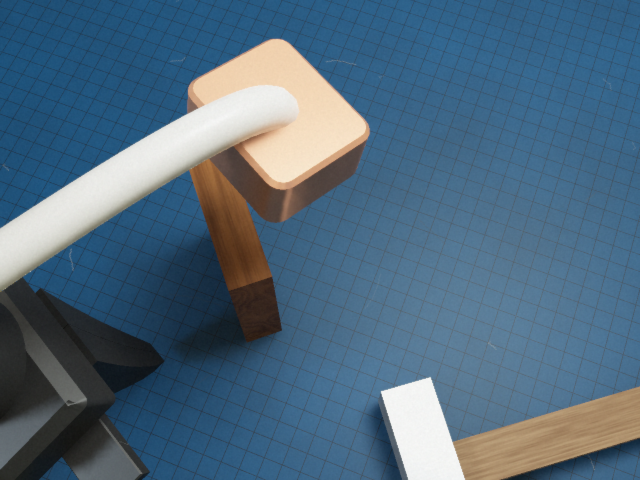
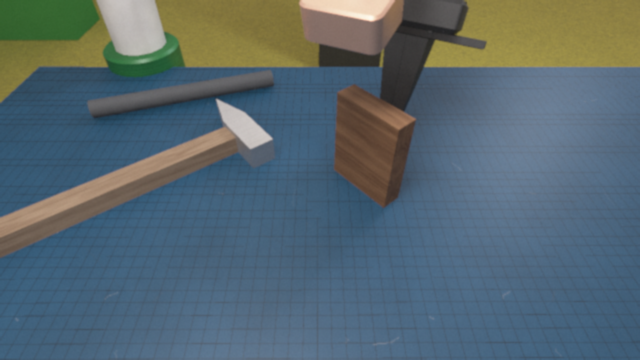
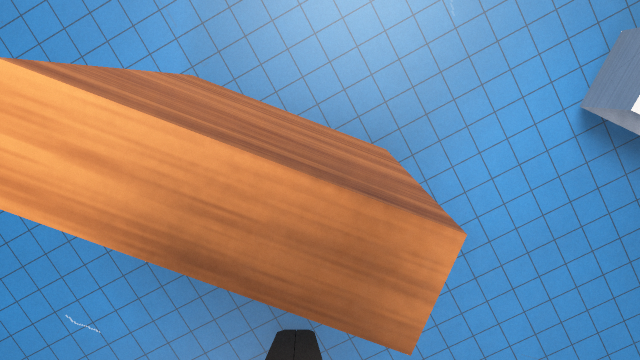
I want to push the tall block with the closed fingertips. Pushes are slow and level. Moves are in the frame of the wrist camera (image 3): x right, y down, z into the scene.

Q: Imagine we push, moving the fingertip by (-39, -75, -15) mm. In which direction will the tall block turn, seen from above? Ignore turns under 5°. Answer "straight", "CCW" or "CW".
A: CW
